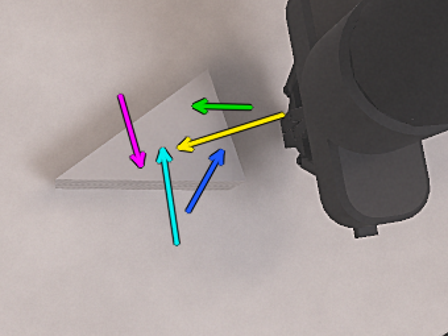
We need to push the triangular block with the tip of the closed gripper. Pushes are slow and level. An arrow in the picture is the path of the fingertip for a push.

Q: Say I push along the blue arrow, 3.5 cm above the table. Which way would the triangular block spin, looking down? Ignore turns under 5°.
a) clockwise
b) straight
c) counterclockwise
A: c
